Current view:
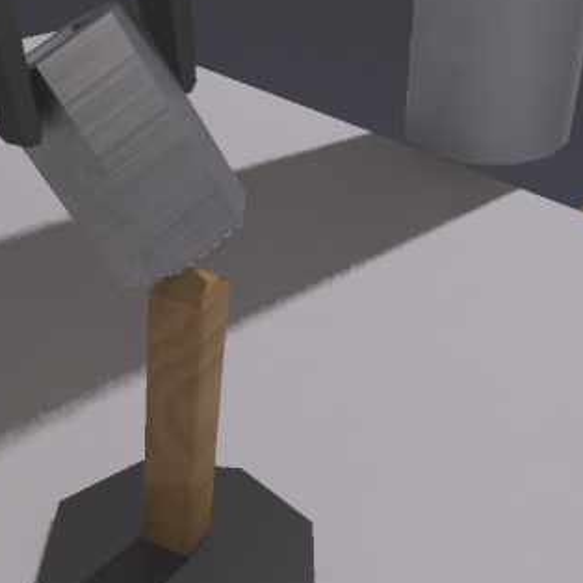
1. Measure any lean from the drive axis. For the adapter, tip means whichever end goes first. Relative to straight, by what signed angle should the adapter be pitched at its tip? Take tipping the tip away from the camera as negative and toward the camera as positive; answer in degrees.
-5.8°

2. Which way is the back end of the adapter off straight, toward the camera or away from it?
Away from the camera, by 5.8°.

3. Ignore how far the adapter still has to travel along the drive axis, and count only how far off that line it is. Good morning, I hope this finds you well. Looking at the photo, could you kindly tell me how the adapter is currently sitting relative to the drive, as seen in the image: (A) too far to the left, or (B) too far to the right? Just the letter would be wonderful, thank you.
A

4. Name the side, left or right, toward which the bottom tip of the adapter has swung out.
right

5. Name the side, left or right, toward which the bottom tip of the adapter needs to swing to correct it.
left
